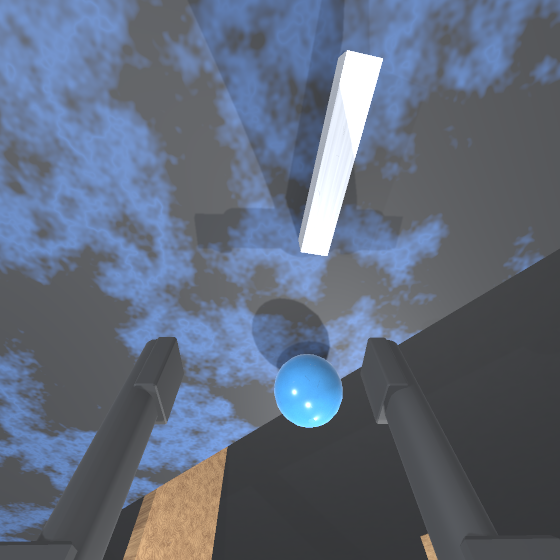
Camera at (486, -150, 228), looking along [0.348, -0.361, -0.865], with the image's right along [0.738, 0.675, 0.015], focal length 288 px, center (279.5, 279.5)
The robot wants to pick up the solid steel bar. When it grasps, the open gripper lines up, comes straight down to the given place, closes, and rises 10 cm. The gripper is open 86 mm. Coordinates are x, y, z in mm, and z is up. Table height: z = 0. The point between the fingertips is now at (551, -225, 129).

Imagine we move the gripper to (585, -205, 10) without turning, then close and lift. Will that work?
No.

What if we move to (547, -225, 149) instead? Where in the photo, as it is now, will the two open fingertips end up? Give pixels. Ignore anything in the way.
(156, 387) and (368, 387)

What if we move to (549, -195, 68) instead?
(233, 254) and (373, 256)

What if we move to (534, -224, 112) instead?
(160, 313) and (332, 314)
